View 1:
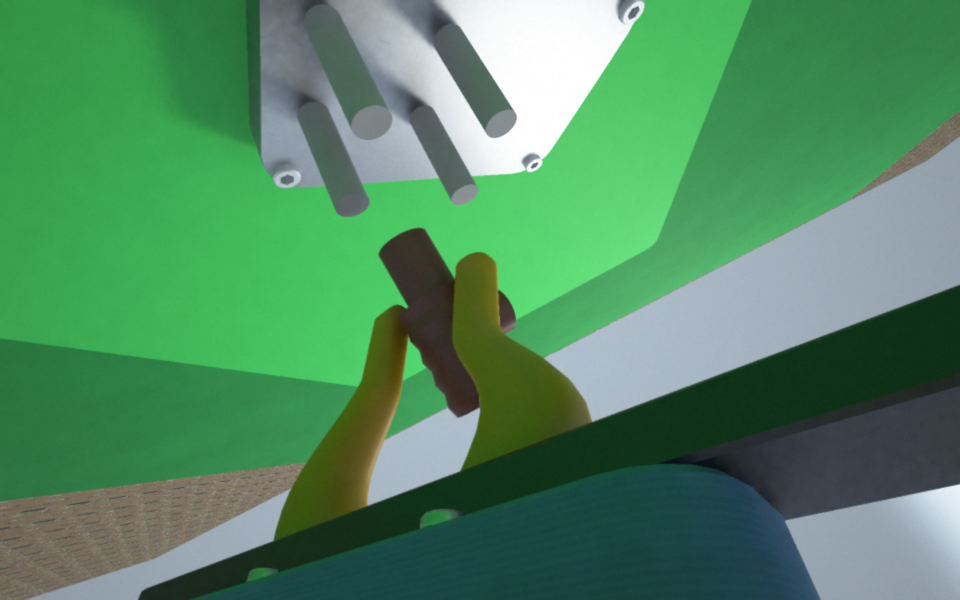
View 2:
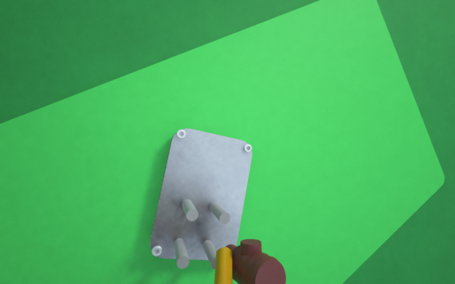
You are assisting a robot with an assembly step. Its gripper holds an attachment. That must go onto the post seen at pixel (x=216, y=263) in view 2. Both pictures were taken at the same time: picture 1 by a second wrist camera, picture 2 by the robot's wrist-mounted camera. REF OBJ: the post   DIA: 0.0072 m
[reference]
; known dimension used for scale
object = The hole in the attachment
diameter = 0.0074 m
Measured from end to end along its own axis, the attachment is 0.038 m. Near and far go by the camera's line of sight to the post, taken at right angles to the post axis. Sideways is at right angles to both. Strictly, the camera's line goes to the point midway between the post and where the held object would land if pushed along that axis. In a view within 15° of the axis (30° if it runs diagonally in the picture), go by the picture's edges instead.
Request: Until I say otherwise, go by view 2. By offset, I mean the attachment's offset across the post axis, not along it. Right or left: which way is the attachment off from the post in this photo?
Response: It's off to the right.
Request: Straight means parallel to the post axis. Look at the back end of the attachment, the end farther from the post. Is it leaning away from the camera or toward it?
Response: Toward it
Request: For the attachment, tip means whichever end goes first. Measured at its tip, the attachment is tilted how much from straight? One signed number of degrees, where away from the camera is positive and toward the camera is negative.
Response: +2.9°
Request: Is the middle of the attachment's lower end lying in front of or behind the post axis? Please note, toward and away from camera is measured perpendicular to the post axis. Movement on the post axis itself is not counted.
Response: In front
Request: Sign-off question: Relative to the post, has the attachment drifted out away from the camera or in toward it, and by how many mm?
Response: In toward the camera, 4.2 mm
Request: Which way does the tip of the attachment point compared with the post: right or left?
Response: Left
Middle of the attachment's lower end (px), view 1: (402, 242)
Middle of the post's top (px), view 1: (352, 205)
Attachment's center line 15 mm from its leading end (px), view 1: (436, 300)
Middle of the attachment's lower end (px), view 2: (229, 254)
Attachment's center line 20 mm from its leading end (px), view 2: (248, 266)
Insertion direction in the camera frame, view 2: [-0.31, 0.03, 0.95]
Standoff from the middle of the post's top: 7.8 mm
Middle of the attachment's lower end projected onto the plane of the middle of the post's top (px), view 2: (225, 248)
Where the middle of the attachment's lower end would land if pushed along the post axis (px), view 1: (389, 214)
